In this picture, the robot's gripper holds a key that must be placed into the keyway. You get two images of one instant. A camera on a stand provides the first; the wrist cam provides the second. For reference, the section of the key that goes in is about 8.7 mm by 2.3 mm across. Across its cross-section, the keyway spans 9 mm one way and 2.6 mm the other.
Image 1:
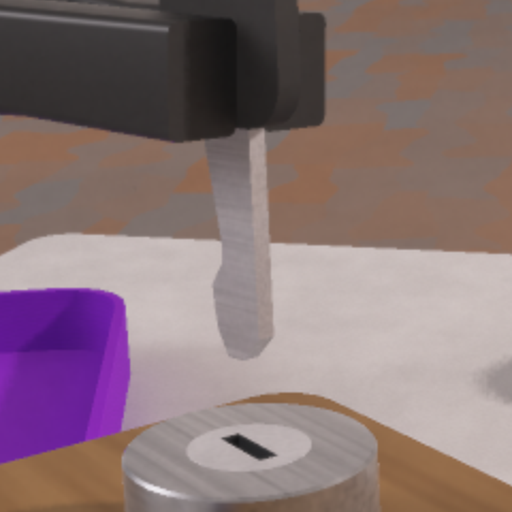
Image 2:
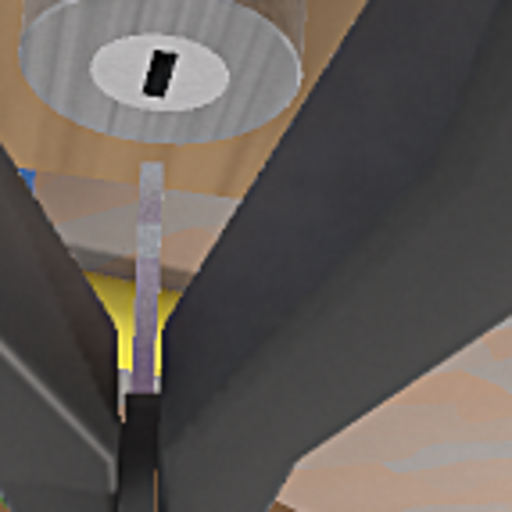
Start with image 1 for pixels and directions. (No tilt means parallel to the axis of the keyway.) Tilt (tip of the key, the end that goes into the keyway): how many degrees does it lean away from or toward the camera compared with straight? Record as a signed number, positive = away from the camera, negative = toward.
-3°
